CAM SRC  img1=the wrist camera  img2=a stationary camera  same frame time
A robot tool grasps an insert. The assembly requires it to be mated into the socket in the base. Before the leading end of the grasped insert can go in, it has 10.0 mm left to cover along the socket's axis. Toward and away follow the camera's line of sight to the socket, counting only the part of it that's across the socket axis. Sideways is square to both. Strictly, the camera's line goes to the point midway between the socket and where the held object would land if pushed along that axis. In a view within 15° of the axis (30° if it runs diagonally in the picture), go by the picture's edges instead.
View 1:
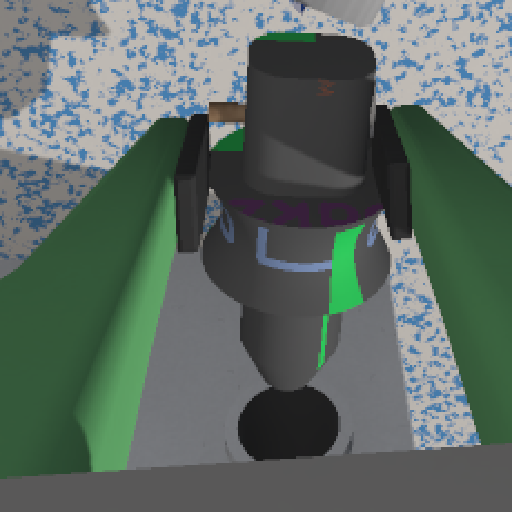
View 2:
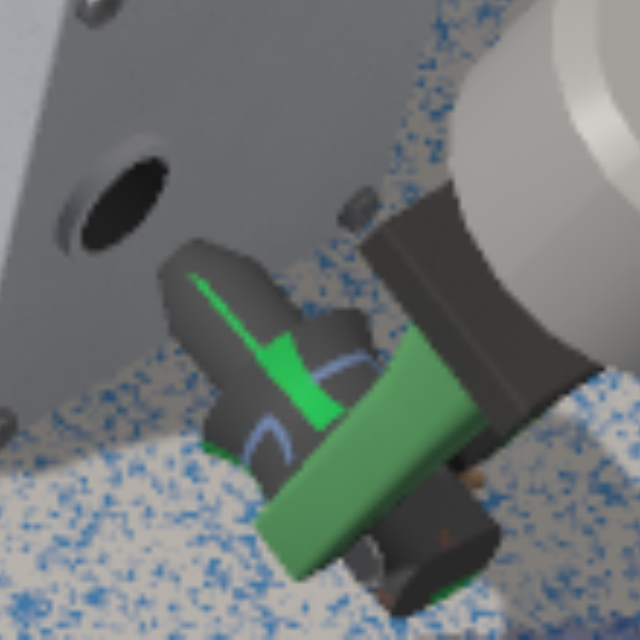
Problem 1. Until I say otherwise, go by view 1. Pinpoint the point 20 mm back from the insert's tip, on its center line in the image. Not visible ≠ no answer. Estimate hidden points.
(296, 251)

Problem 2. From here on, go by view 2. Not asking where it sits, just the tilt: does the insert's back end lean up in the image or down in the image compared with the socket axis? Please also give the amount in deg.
8° down

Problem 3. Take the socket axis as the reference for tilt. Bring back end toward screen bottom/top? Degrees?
Toward screen top, 8°

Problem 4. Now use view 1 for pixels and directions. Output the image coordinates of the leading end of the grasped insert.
(286, 371)

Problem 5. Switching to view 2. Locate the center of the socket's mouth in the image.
(124, 205)

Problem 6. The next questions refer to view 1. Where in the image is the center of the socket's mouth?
(288, 424)

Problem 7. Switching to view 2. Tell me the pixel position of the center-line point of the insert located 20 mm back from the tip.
(286, 384)

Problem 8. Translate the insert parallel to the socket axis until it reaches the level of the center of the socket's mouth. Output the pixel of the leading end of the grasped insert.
(123, 207)

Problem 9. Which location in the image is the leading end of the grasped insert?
(181, 259)

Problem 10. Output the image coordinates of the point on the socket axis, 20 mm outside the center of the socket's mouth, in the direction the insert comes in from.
(243, 311)

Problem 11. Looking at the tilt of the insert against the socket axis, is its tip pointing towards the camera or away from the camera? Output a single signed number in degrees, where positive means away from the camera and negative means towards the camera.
0

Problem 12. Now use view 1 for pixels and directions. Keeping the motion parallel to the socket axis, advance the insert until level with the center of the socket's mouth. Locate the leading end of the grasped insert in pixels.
(289, 422)

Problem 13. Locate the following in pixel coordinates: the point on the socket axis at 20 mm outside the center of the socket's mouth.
(283, 319)

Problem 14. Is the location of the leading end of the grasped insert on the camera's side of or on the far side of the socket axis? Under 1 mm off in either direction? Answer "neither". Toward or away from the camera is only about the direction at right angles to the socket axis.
neither
